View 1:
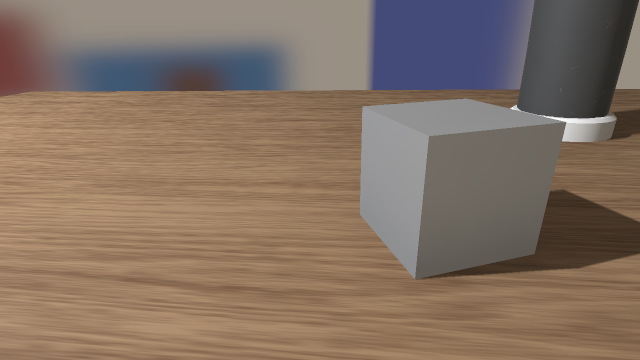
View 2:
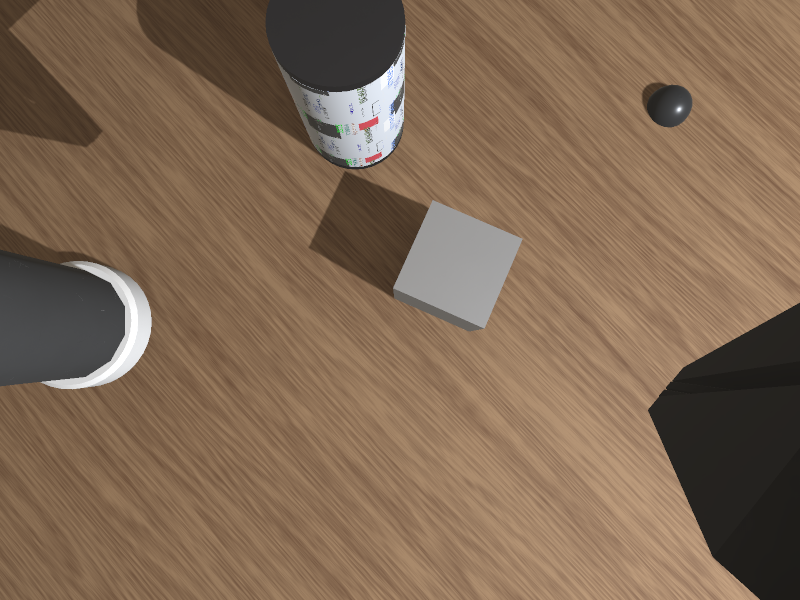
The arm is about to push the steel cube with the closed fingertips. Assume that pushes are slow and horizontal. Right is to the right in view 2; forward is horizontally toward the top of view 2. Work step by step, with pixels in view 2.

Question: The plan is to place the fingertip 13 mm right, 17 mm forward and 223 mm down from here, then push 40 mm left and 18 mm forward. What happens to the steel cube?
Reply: Center of mass: [452, 271]
Path: [502, 338] to [447, 313]
Looking along the push, its line passes 26 mm left of the center of mass.
Pushing on the left turns it clockwise.
Answer: It slides, and turns clockwise by about 20° (seen from above).
